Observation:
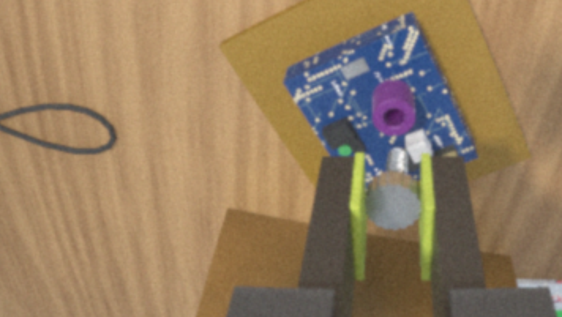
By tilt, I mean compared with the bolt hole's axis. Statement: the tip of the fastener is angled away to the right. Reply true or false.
true
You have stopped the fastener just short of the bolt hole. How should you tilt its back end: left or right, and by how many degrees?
Right, 5°
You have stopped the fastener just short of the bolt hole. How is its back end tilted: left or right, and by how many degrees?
Left, 5°
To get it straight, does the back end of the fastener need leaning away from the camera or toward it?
Away from the camera
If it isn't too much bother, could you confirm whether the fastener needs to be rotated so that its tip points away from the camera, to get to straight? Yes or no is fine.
No
